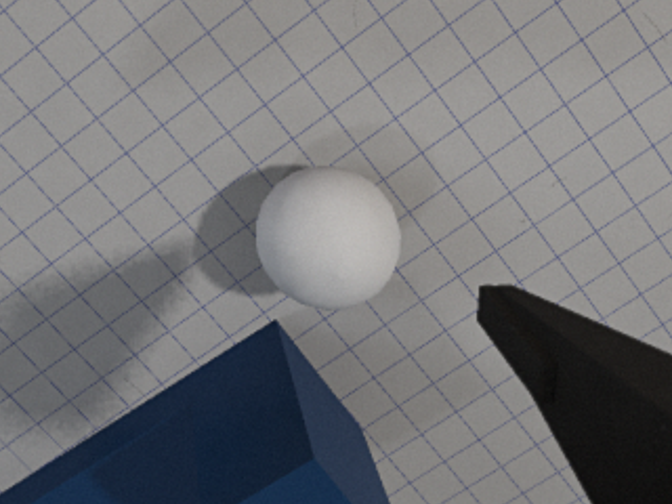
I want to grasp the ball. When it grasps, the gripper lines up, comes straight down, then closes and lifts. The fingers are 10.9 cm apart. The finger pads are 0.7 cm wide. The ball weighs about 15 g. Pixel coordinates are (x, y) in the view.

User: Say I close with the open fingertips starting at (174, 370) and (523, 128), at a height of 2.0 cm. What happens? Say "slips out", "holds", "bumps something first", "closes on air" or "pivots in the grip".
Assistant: holds
